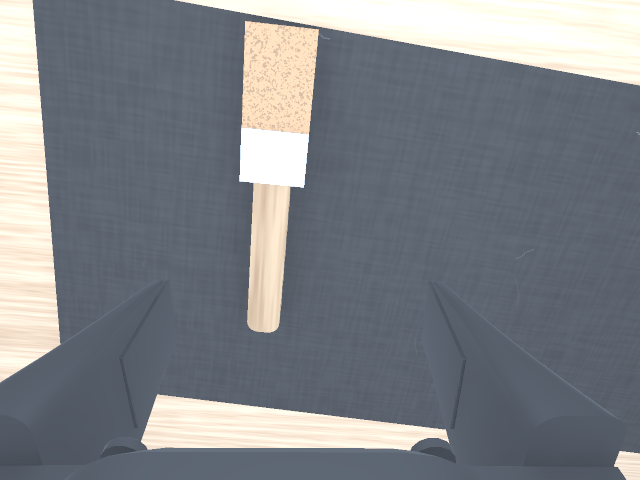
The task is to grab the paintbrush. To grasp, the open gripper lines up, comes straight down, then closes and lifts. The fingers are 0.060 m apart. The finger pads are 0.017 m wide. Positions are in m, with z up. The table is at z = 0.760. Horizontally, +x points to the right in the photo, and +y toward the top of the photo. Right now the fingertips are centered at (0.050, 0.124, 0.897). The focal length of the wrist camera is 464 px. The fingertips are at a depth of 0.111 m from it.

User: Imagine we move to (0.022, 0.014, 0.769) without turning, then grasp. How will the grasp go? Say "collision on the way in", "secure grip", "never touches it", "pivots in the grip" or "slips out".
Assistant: never touches it

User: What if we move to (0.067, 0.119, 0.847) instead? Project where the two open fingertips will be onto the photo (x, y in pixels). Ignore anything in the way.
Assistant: (268, 242) and (444, 243)

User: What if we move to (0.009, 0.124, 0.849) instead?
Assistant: (91, 230) and (272, 232)

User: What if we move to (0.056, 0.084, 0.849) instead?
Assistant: (241, 330) and (403, 331)

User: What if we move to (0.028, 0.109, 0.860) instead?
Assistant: (144, 287) and (329, 288)

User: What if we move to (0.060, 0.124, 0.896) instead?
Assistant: (218, 308) and (466, 309)

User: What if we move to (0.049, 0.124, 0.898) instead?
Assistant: (169, 314) and (423, 315)

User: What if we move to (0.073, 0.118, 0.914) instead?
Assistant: (264, 378) and (547, 379)

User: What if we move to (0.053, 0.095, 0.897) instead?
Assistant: (199, 402) and (426, 403)
